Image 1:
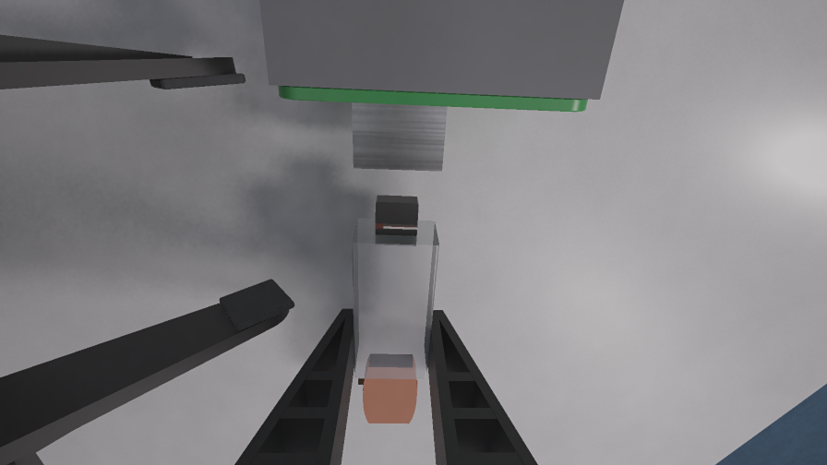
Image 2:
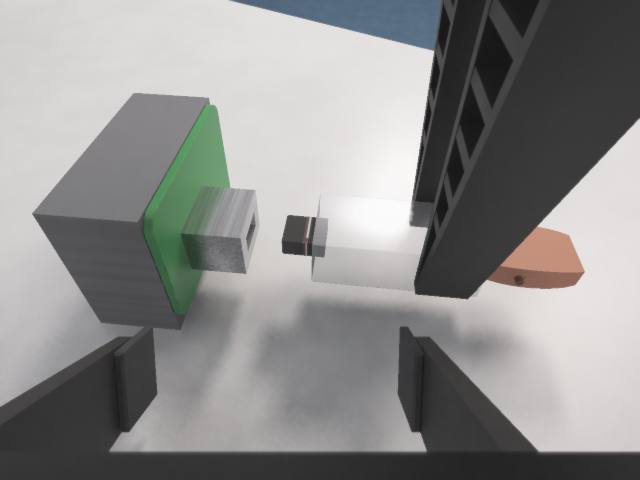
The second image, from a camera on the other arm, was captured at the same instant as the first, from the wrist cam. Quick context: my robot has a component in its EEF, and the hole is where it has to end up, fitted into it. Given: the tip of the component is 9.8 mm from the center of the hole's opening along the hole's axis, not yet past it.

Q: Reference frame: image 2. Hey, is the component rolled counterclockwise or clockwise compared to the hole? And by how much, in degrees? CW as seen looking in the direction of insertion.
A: 0°
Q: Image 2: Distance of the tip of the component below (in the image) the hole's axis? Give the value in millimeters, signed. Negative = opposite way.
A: 0
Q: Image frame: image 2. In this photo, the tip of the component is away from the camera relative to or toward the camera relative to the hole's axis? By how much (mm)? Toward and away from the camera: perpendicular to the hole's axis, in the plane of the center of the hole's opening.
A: 0 mm
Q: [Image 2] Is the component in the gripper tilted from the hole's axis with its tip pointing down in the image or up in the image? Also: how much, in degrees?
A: up, 1°
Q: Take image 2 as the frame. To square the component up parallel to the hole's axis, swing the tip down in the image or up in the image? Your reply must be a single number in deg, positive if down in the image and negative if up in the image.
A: 1
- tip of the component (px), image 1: (397, 199)
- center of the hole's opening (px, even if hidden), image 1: (398, 161)
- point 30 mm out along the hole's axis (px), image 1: (395, 267)
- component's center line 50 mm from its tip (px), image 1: (391, 349)
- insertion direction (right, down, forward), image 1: [0.04, -0.90, -0.43]
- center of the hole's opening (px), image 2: (251, 231)
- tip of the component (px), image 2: (284, 233)
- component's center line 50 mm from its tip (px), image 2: (460, 249)
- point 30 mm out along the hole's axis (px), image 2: (355, 239)
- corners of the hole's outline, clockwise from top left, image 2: (254, 211), (255, 225), (248, 252), (246, 238)
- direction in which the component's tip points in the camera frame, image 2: [-0.99, -0.09, 0.05]
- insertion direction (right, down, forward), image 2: [-1.00, -0.08, 0.05]
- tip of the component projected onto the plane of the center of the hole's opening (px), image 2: (251, 231)
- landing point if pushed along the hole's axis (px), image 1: (398, 161)
